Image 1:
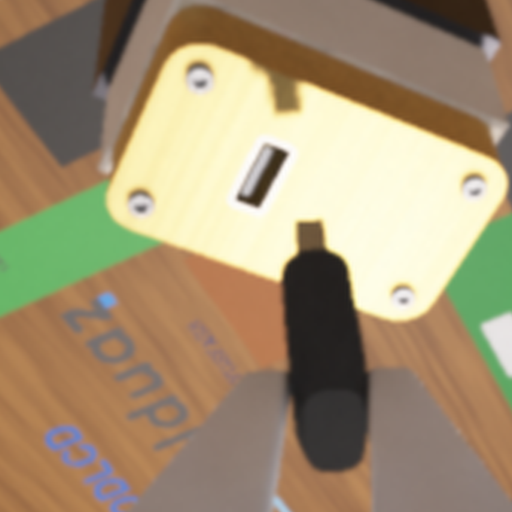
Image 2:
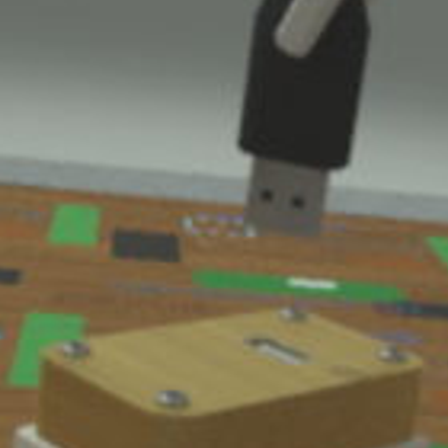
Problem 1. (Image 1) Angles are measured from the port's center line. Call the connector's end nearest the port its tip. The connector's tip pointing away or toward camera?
away
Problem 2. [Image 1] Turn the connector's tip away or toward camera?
toward
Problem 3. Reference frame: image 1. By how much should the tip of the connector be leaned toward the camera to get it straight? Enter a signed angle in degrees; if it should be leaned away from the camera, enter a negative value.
2°
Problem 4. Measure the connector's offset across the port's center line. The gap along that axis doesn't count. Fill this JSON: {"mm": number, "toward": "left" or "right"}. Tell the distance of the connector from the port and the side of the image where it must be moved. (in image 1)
{"mm": 6.7, "toward": "left"}
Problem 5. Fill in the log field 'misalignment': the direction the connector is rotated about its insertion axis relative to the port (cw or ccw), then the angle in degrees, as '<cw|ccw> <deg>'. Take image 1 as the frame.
ccw 28
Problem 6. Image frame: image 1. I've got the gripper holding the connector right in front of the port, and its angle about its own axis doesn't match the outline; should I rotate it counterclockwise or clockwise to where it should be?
Rotate it 28° clockwise.
